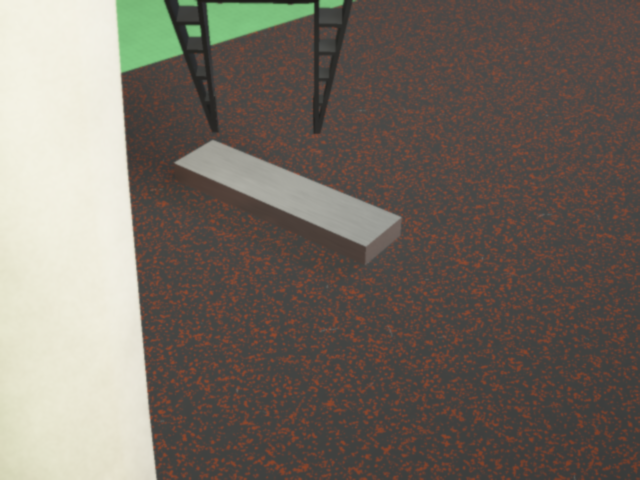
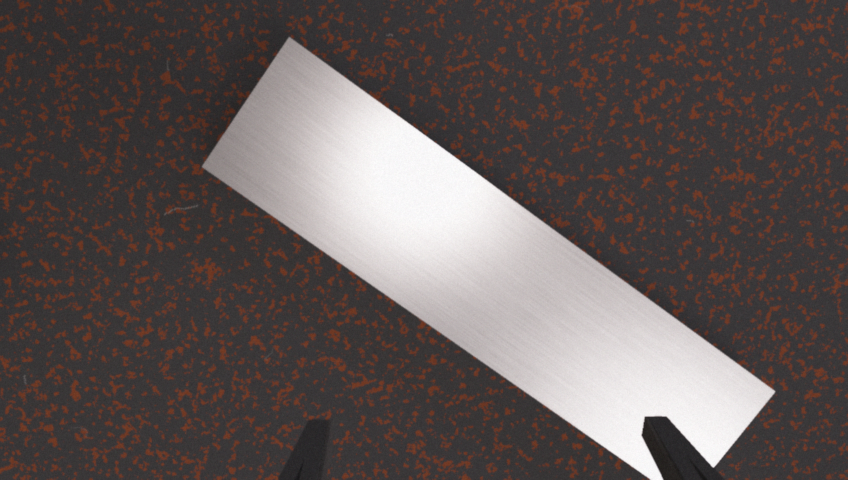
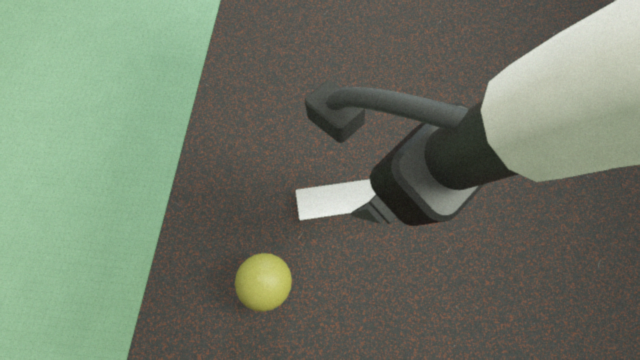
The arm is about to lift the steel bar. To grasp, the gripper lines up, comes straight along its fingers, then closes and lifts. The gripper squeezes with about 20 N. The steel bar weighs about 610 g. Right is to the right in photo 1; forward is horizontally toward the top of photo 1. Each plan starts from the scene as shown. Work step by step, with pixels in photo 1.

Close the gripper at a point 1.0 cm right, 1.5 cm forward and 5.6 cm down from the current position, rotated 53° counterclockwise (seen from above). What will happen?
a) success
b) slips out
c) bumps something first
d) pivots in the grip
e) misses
Open fingertips: (255, 216) and (311, 178)
Their height above the table: 0.8 cm
Way in: clear.
The fingers overlap it by 0.7 cm from their tips.
Width at the pads: 3.7 cm
Once gripped, the pads press on it head-on.
Weight: about 610 g
Center of mass: (283, 197)
The pads can hold that.
Answer: a

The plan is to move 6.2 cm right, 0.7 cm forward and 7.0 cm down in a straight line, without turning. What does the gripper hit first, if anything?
Path of the gripper's tip: (266, 130) to (367, 223)
Height above the table: 6.4 cm to -0.6 cm
After 6.7 cm, a finger hits the steel bar at (294, 199).
Answer: The steel bar

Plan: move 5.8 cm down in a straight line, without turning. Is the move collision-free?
Path of the gripper's tip: (266, 130) to (268, 213)
Height above the table: 6.4 cm to 0.6 cm
After 5.1 cm, a finger hits the steel bar at (313, 205).
Answer: No

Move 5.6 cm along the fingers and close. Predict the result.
Open fingertips: (226, 194) and (313, 195)
Their height above the table: 1.0 cm
Way in: a finger hits the steel bar at (314, 193).
Answer: A finger hits the steel bar on the way in.

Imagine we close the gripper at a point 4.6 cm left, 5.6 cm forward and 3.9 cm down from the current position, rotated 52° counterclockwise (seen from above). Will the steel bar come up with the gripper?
Open fingertips: (170, 156) and (230, 124)
Their height above the table: 2.5 cm
Way in: clear.
Between the pads: nothing. They close 1.1 cm short of it.
Answer: No
